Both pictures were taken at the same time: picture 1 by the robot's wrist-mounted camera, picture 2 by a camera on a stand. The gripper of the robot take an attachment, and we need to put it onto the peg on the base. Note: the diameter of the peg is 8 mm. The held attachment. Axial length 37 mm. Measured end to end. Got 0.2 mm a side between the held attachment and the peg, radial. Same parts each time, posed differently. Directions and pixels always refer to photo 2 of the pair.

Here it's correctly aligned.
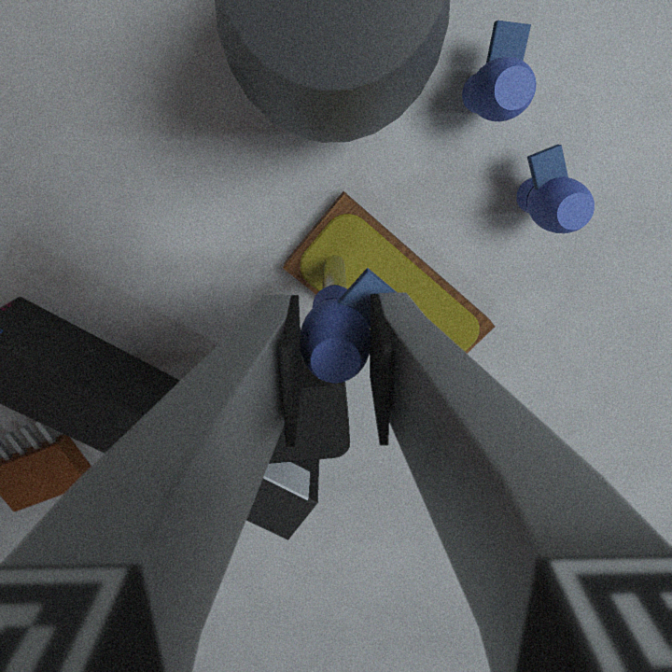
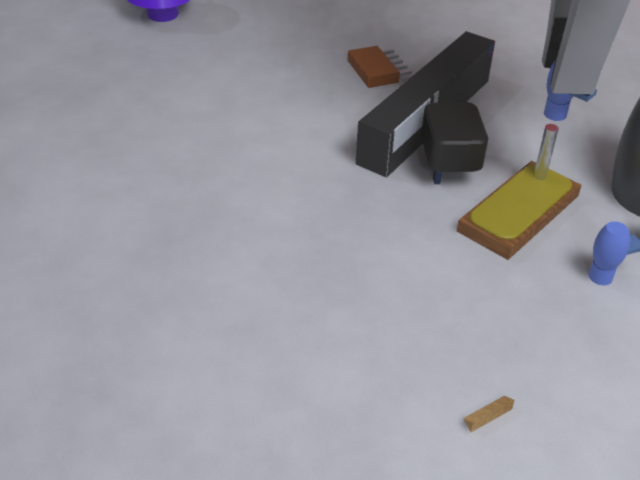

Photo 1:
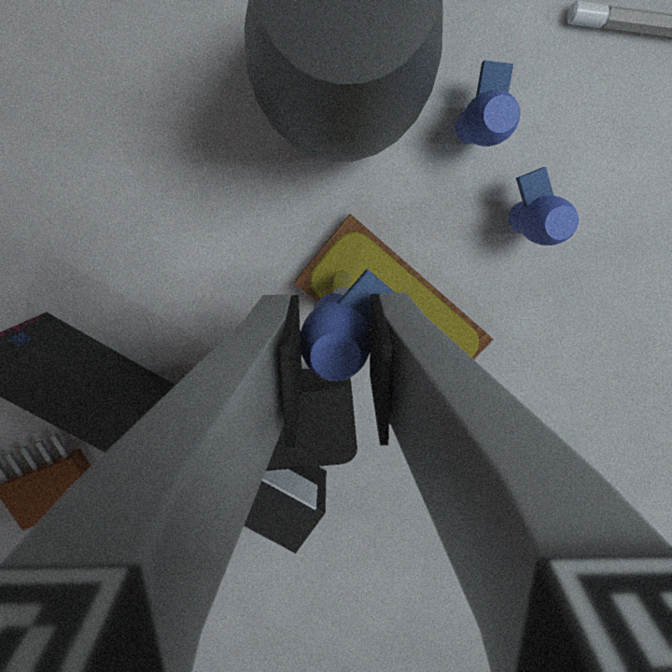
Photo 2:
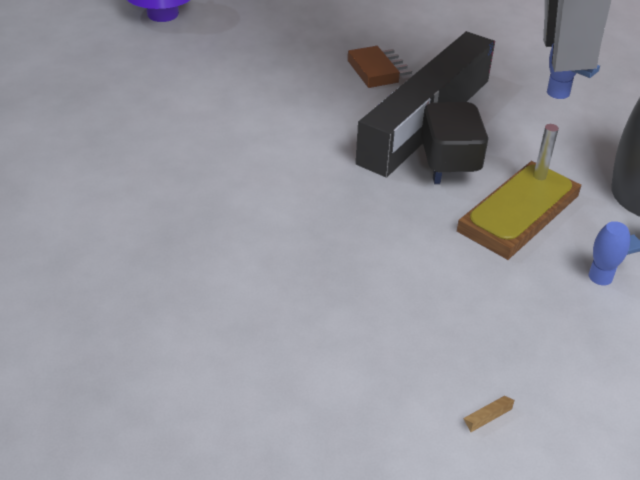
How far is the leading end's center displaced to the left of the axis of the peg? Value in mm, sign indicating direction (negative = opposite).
1
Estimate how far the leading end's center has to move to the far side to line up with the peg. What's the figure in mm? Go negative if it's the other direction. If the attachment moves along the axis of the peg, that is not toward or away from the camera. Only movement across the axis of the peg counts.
-3
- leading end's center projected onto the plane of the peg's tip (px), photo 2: [550, 124]

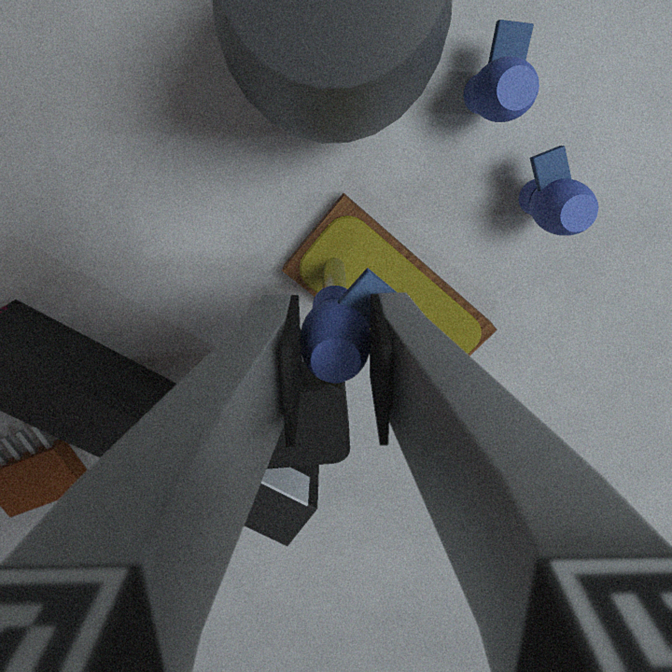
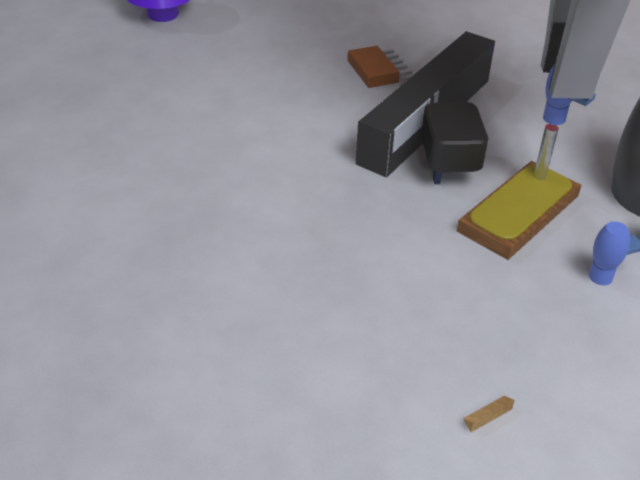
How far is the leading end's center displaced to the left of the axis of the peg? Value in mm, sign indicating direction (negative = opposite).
0
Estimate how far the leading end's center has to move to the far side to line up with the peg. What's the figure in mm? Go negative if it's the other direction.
0
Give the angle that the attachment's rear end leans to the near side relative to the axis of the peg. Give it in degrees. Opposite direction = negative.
0
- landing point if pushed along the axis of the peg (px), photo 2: [552, 127]

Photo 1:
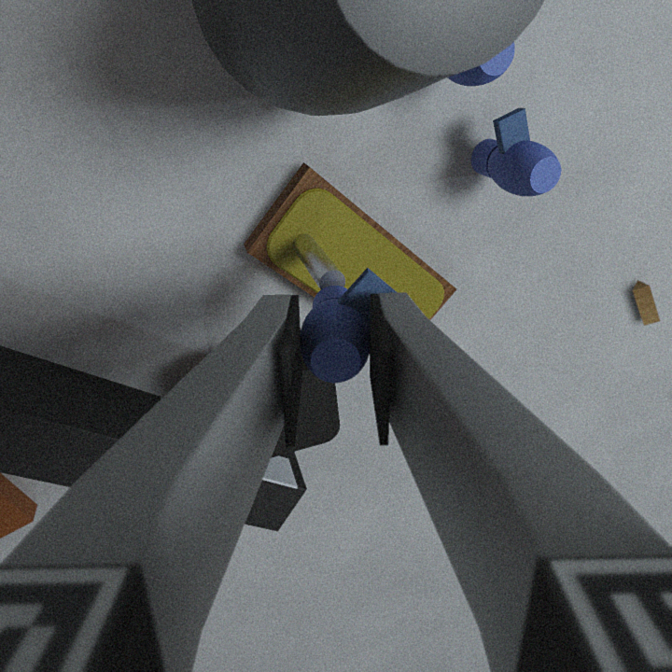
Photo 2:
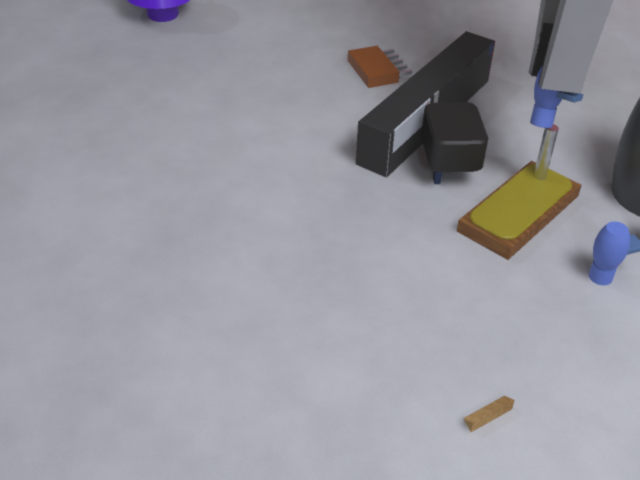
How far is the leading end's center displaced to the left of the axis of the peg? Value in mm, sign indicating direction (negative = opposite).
6
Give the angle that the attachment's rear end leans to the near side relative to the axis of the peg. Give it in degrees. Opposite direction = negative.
-17
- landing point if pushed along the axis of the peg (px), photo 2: [540, 127]

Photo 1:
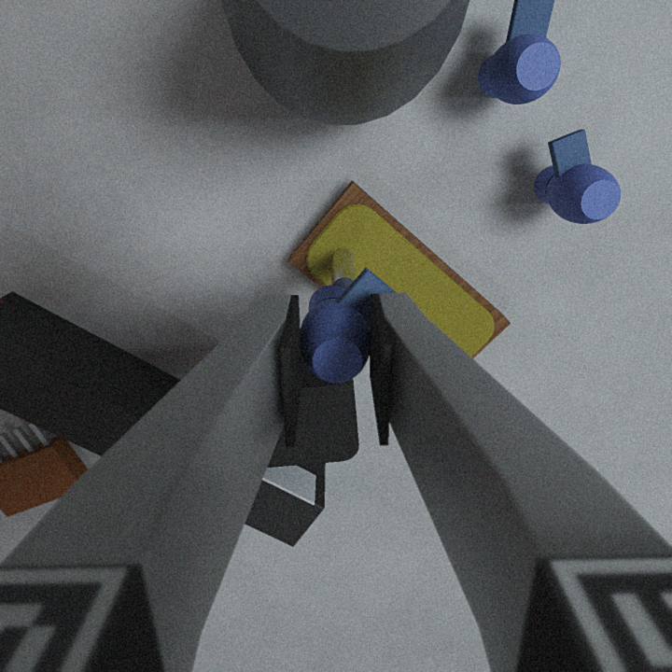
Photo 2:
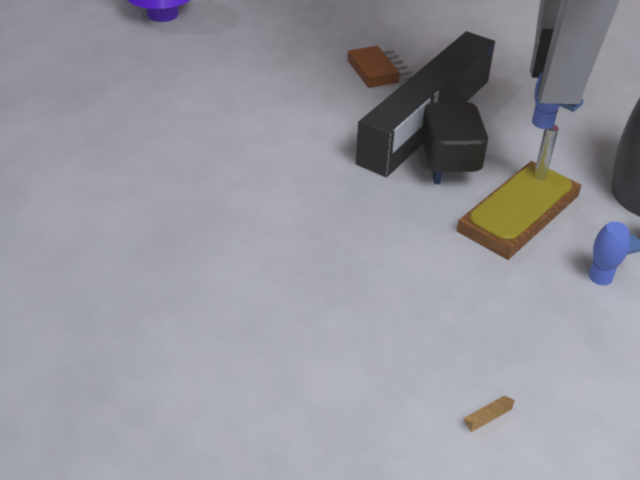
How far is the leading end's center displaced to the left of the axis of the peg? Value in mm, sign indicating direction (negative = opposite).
6
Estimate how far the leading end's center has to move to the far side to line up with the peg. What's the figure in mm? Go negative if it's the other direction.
-2
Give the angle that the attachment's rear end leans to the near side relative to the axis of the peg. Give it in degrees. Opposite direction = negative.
2
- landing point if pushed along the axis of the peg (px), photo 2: [542, 123]

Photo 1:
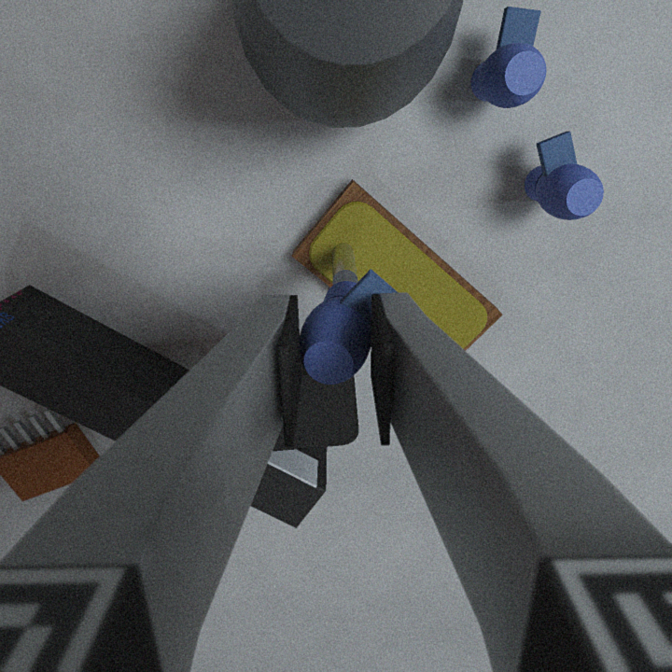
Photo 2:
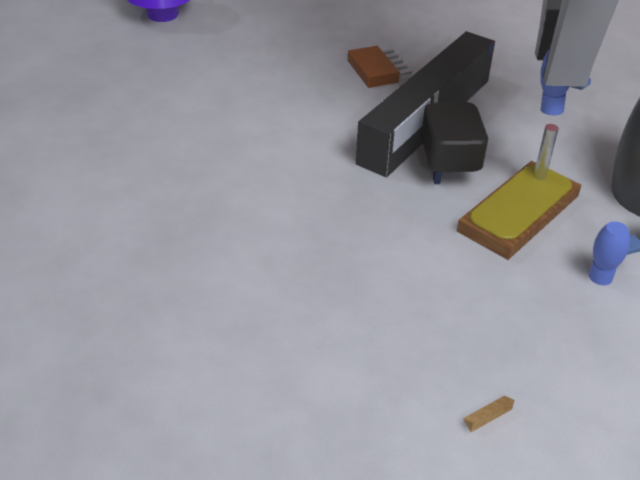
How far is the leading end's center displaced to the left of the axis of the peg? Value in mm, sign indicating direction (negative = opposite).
2
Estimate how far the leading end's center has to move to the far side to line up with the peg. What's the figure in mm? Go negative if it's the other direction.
1
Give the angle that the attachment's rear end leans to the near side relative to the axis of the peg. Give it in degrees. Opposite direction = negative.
-7
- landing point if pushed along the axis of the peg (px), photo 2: [547, 127]
